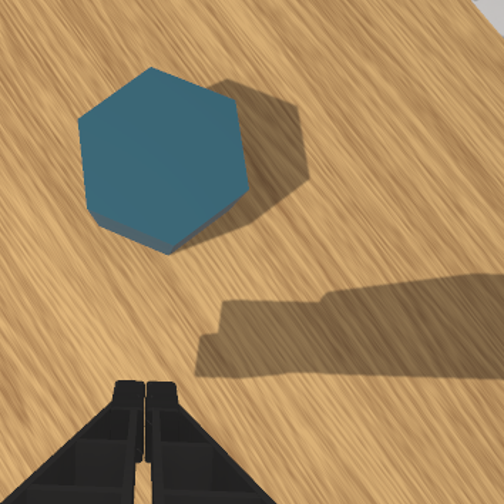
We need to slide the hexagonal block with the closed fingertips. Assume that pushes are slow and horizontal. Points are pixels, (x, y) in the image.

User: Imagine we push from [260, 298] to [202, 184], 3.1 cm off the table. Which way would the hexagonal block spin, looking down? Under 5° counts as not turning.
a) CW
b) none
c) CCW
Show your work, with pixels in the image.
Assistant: In the image, it goes mostly up.
The center of mass is at [160, 169]. Projected to the push's height, it's at [161, 160].
The push's line passes right of the center of mass.
Pushing up, right of the center of mass, turns it counterclockwise.
Answer: c
